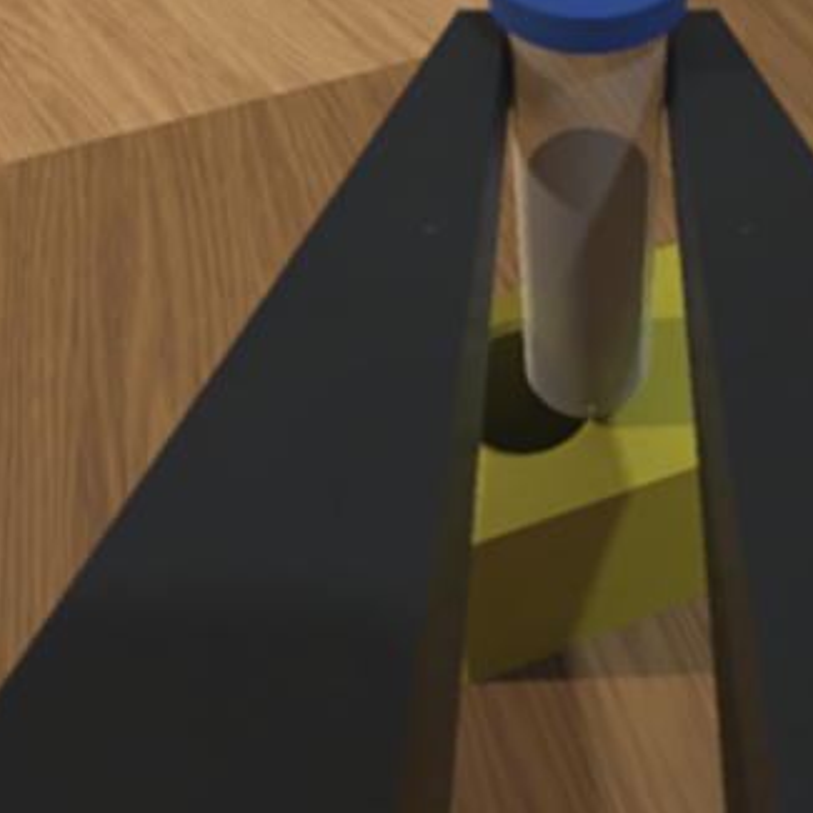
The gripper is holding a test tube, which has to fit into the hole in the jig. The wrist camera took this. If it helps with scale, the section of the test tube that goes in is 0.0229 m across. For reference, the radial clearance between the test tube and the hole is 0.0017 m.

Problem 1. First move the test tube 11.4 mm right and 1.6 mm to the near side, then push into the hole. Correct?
Not yet. That move goes the wrong way. Tilt the test tube's back end 2° to the far side, pivoting on its lower end. Shift the test tube 11.4 mm left and 1.6 mm to the near side. Then push it straight in.

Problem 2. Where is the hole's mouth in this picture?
(526, 383)

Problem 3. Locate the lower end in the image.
(587, 363)

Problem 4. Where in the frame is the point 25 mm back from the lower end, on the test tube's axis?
(587, 277)

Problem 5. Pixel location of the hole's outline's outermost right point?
(597, 380)

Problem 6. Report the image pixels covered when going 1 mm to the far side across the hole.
4.8

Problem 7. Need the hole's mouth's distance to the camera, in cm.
20.4 cm

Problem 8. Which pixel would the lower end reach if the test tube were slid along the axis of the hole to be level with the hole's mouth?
(587, 373)
